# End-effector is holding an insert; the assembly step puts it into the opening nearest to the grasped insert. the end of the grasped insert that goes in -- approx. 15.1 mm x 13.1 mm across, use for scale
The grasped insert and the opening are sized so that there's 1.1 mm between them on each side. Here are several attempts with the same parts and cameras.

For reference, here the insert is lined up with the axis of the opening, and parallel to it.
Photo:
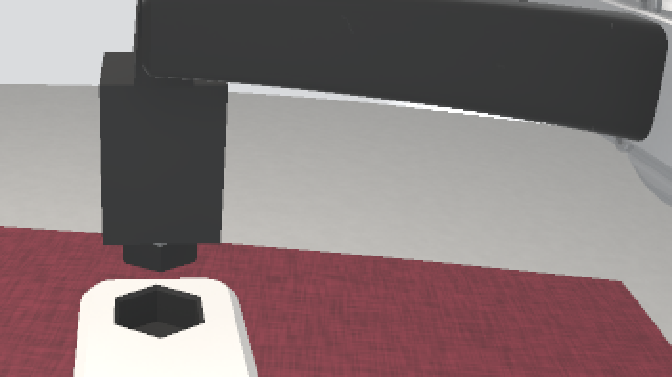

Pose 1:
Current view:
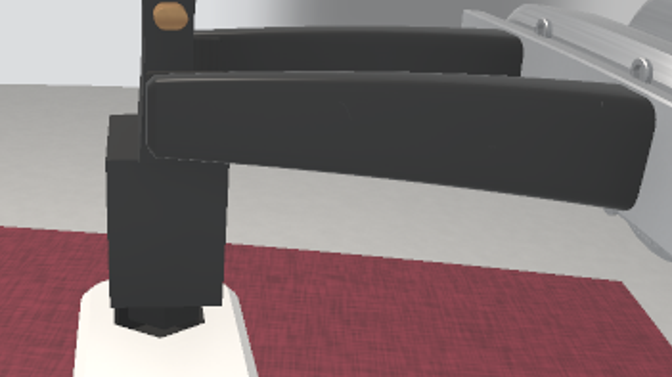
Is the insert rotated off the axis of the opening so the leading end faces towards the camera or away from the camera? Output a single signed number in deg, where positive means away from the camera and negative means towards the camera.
-0.2
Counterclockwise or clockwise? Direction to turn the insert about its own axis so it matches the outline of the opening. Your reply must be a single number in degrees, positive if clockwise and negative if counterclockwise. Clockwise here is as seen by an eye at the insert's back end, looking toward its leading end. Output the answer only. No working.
0.0
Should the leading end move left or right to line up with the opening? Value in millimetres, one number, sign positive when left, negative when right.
+0.8
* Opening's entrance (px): (158, 309)

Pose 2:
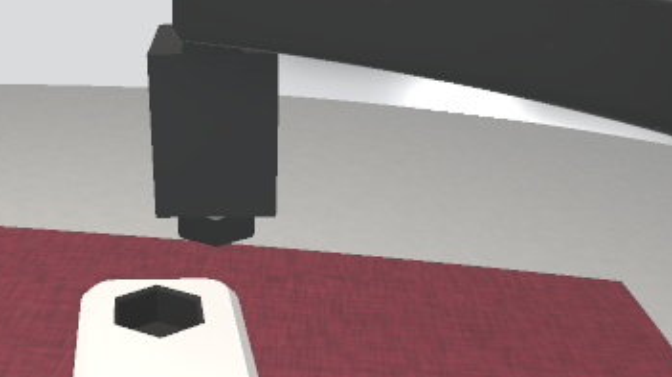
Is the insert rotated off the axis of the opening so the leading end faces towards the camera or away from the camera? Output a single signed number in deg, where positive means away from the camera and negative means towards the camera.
+1.0
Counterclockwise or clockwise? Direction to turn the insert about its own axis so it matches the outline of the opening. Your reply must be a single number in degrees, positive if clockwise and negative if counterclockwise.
-6.1
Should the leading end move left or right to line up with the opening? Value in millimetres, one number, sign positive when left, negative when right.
+10.2
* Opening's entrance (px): (158, 309)
